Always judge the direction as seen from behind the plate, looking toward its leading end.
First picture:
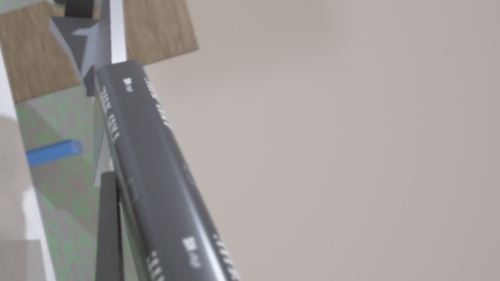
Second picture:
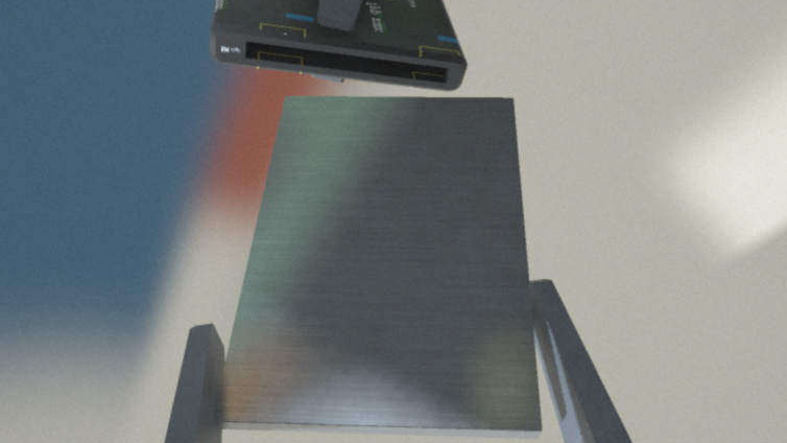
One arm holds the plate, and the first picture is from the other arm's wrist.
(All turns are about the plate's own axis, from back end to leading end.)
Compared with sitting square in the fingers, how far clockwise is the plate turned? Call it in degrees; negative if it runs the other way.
-1
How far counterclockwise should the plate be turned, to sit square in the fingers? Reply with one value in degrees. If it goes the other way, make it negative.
-1
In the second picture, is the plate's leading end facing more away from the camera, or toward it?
Away
